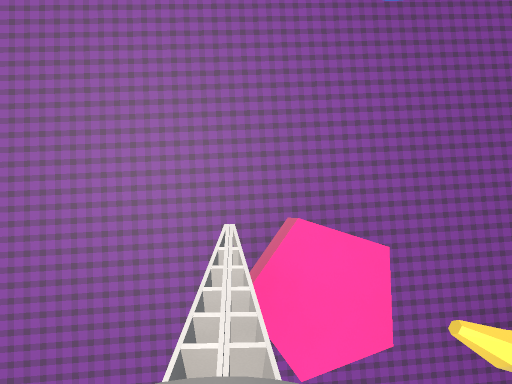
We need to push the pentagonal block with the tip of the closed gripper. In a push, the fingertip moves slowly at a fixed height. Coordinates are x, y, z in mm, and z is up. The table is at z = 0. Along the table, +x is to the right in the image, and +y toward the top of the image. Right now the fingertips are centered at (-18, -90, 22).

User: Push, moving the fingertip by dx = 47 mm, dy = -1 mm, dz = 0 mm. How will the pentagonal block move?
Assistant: It slides, and turns clockwise by about 25° (seen from above).

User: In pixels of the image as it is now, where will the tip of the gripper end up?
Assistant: (317, 232)

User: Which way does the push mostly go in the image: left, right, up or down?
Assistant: right

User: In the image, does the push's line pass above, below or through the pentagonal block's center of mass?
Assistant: Above it

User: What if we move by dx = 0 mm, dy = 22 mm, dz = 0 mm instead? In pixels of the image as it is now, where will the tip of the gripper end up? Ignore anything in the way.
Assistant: (229, 188)
